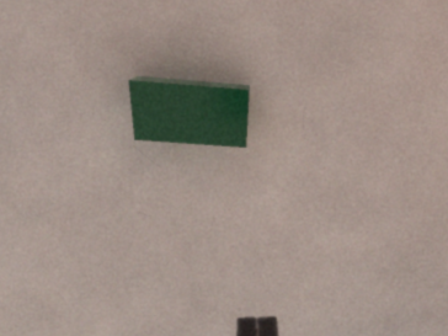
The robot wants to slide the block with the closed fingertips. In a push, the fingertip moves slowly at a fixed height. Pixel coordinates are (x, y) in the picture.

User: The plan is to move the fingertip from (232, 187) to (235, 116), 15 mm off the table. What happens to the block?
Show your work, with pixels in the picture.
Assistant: In the picture, it goes mostly up.
The center of mass is at (192, 112).
The push's line passes right of the center of mass.
Pushing up, right of the center of mass, turns it counterclockwise.
Answer: It slides, and turns counterclockwise by about 30° (seen from above).
